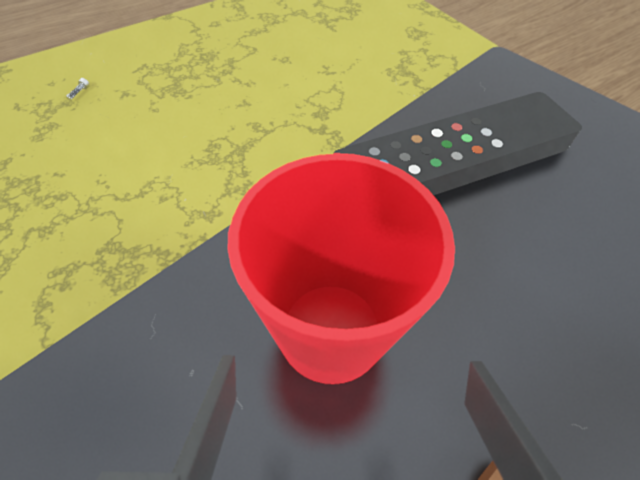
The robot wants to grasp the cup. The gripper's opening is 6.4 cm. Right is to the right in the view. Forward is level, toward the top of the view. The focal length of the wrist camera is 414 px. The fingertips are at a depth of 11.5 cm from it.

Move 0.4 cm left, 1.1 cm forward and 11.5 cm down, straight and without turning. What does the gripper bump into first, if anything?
The table
